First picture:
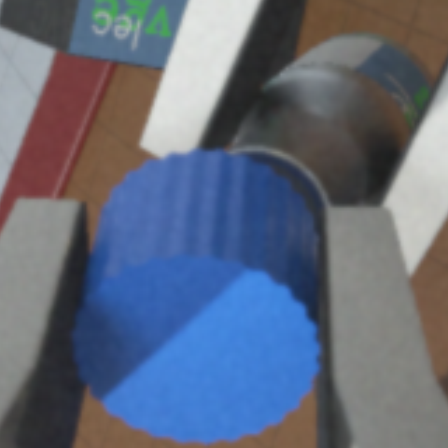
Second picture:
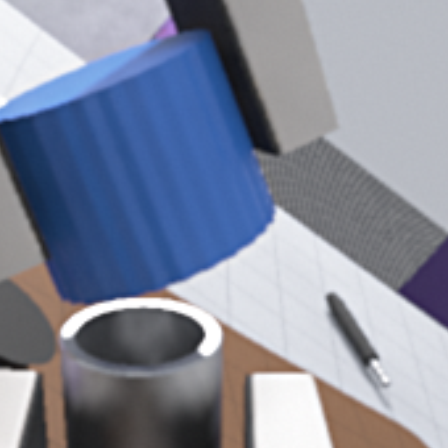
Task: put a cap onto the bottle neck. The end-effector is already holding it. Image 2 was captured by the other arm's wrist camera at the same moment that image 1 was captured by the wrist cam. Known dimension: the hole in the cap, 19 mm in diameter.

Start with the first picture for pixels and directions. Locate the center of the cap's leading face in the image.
(206, 242)
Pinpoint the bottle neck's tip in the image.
(259, 218)
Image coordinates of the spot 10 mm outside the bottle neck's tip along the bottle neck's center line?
(231, 247)
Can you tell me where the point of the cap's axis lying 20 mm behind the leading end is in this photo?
(195, 351)
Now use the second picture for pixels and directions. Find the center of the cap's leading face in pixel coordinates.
(166, 250)
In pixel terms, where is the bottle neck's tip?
(140, 334)
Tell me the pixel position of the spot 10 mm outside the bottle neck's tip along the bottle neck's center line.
(138, 250)
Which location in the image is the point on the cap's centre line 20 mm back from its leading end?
(97, 77)
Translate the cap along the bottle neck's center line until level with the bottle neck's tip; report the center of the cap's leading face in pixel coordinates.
(167, 328)
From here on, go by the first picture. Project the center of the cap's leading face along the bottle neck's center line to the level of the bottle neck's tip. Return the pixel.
(234, 215)
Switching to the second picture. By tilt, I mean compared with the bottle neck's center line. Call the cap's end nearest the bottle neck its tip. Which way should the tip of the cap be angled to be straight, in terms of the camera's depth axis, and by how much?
Away from the camera, 7°
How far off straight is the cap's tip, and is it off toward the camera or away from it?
7°, toward the camera
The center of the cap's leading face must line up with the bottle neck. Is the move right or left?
left
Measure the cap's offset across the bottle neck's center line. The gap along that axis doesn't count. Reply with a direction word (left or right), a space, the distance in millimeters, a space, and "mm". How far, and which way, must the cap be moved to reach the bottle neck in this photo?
left 2.9 mm
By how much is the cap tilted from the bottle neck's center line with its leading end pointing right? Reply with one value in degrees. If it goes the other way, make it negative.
20
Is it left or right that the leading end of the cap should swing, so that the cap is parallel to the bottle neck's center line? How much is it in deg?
left, 20°
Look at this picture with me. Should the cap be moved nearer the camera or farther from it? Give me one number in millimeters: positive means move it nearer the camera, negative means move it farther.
+1.1 mm
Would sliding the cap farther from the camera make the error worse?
Yes
